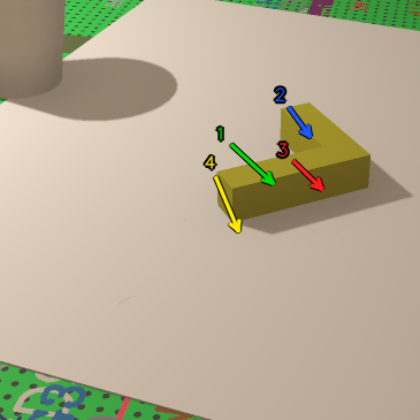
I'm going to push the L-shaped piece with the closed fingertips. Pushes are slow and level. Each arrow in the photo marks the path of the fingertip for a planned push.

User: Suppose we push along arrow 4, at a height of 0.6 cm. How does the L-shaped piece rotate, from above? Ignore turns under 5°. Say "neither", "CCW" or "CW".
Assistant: CCW

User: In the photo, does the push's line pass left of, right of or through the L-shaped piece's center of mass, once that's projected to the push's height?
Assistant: Left of it

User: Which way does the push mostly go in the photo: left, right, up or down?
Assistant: down

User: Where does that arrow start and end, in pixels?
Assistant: From (215, 177) to (238, 230)
